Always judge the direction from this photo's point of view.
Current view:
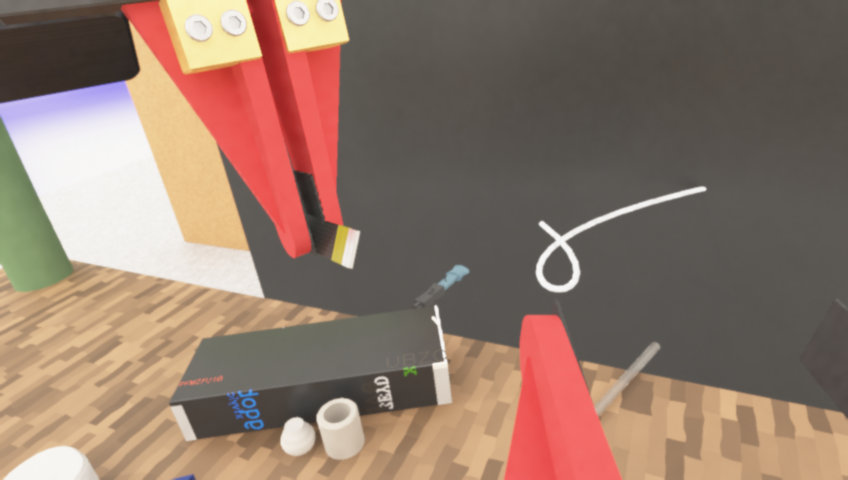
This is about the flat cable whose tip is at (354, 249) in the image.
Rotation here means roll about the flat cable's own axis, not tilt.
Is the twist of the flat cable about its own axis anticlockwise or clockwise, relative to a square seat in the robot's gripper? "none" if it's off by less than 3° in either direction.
Clockwise
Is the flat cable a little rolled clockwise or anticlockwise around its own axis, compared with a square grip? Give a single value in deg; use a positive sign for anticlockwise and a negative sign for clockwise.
-29
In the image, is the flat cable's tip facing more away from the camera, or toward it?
Toward
